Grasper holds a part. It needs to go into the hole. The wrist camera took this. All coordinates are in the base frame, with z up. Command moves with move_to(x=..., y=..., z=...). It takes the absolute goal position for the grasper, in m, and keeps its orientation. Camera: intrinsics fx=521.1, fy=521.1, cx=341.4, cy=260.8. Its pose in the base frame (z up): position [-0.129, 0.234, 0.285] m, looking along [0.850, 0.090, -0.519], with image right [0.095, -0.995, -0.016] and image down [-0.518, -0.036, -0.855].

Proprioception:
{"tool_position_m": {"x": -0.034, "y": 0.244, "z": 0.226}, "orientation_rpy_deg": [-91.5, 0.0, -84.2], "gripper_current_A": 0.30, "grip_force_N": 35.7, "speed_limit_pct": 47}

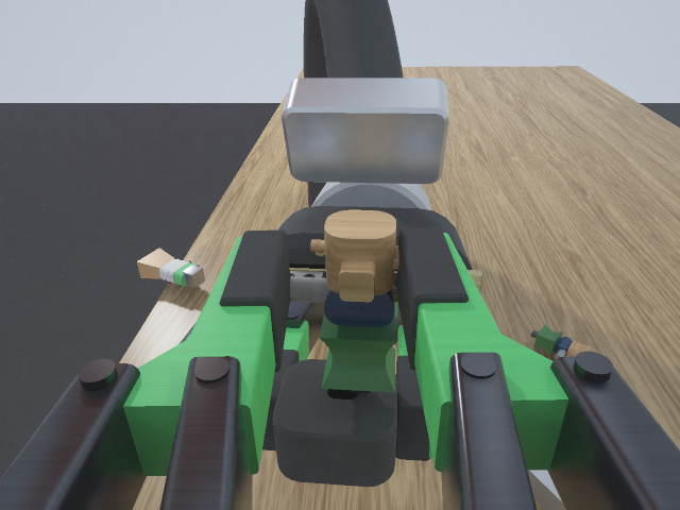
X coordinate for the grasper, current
-0.034 m
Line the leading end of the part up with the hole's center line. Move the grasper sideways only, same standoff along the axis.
move_to(x=-0.035, y=0.248, z=0.226)
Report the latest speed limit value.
47%
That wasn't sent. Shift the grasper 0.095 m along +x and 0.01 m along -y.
move_to(x=0.061, y=0.234, z=0.226)
